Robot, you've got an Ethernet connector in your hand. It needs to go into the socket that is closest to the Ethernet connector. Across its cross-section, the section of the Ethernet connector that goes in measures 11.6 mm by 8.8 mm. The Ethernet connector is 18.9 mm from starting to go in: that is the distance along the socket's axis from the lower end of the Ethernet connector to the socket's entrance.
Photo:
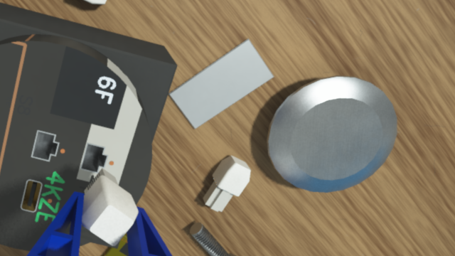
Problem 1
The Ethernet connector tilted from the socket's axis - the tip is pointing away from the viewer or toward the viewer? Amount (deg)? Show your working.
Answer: Tip at (99, 183)
30 mm back along its center line: (110, 221)
If it were straight, that would be at (97, 231)
The difference has a component of 10.6 px toward the viewer
At about 2.66 px/mm, that's 10.6 / 2.66 = 4.0 mm
Its rear end leans asin(4.0 / 30) = 8° that way, so its tip points away from the viewer
Answer: away, 8°

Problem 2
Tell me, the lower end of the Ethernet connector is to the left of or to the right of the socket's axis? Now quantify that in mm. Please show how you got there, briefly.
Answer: Tip at (99, 183), socket at (92, 158)
Gap along the axis ≈ 18.9 mm
Pushed straight in, it lands at (100, 161)
Its miss has a component of 8.4 px to the right
Scale that way ≈ 2.27 px/mm
Offset = 8.4 / 2.27 = 3.7 mm
Answer: right, 3.7 mm

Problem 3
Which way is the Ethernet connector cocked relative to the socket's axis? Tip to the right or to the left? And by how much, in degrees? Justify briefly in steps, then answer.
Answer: Tip at (99, 183)
30 mm back along its center line: (110, 221)
If it were straight, that would be at (97, 231)
The difference has a component of 12.5 px to the right
At about 3.1 px/mm, that's 12.5 / 3.1 = 4.0 mm
Its rear end leans asin(4.0 / 30) = 8° that way, so its tip points to the left
Answer: left, 8°

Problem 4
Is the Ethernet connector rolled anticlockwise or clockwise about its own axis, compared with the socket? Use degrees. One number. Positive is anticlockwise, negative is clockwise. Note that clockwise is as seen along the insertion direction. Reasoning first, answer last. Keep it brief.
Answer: Across its tip, its midline runs from (90, 194) to (108, 172)
Matched to the socket, that would run from (96, 197) to (103, 169)
So it's rolled about 24° clockwise
Answer: -24

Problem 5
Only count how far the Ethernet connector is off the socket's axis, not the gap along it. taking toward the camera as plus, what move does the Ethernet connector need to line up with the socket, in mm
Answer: +1.2 mm

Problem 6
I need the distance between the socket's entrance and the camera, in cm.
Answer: 17.9 cm

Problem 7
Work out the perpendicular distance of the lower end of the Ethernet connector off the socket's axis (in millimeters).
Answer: 3.9 mm
